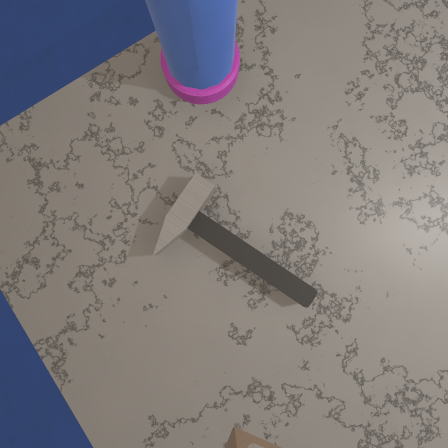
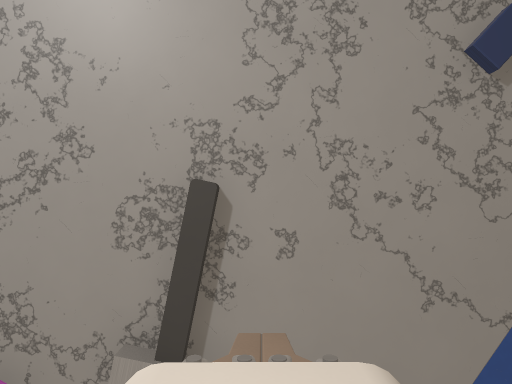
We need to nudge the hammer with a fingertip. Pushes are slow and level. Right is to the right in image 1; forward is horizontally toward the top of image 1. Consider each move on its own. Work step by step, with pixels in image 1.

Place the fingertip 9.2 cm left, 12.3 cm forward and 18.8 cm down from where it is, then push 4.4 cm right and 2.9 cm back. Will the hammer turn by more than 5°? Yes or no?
Center of mass: [192, 215]
Path: [151, 201] to [189, 227]
Looking along the push, its line passes 1.3 cm right of the center of mass.
Pushing on the right turns it counterclockwise.
Answer: Yes

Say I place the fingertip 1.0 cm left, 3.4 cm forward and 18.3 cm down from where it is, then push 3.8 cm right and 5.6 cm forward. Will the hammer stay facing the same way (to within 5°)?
Center of mass: [192, 215]
Path: [222, 281] to [257, 230]
Looking along the push, its line passes 6.9 cm right of the center of mass.
Pushing on the right turns it counterclockwise.
Answer: No.

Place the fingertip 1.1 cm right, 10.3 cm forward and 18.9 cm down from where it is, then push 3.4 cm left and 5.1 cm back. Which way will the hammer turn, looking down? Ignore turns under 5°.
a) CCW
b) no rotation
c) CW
Center of mass: [192, 215]
Path: [241, 218] to [211, 264]
Looking along the push, its line passes 4.8 cm left of the center of mass.
Pushing on the left turns it clockwise.
Answer: c

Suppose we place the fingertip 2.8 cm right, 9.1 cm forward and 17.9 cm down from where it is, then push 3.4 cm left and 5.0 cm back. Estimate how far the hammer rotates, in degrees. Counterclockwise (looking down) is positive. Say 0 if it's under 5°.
Center of mass: [192, 215]
Path: [258, 229] to [227, 275]
Looking along the push, its line passes 6.9 cm left of the center of mass.
Pushing on the left turns it clockwise.
Answer: -37

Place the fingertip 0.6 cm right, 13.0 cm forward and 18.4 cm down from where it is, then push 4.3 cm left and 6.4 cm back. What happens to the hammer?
Center of mass: [192, 215]
Path: [237, 194] to [198, 252]
Looking along the push, its line passes 2.8 cm left of the center of mass.
Pushing on the left turns it clockwise.
Answer: It slides, and turns clockwise by about 55° (seen from above).

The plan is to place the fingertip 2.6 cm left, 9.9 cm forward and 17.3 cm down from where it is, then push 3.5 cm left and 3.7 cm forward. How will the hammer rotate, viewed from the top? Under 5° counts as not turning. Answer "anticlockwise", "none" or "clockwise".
Center of mass: [192, 215]
Path: [208, 222] to [176, 187]
Looking along the push, its line passes 0.8 cm right of the center of mass.
Pushing on the right turns it counterclockwise.
Answer: anticlockwise

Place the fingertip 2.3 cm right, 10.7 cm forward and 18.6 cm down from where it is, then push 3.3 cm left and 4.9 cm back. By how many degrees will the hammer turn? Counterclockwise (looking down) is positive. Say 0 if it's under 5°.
Center of mass: [192, 215]
Path: [252, 215] to [223, 259]
Looking along the push, its line passes 5.5 cm left of the center of mass.
Pushing on the left turns it clockwise.
Answer: -36
